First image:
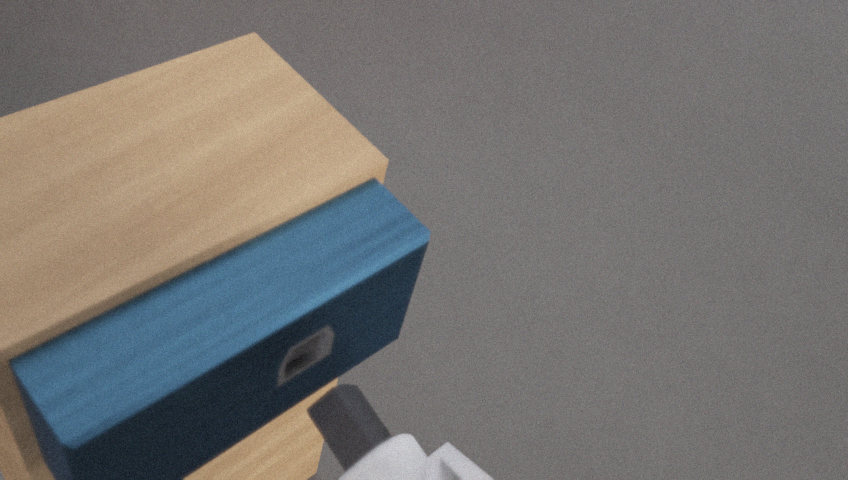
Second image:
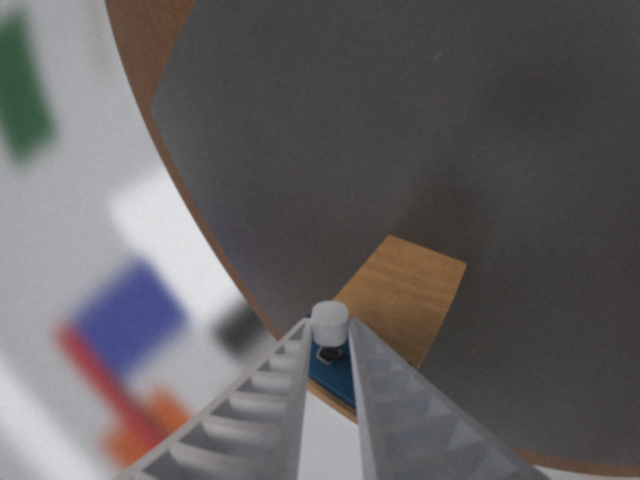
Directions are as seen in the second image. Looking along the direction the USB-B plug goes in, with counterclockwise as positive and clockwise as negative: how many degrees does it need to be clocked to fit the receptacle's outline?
-39°
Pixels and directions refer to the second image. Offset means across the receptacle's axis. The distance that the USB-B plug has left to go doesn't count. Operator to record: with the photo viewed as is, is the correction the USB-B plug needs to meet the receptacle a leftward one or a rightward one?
Leftward
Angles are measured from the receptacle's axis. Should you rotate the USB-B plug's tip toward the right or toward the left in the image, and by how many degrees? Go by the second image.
Toward the right, 7°
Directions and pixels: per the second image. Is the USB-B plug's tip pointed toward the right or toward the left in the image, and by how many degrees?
Toward the left, 7°
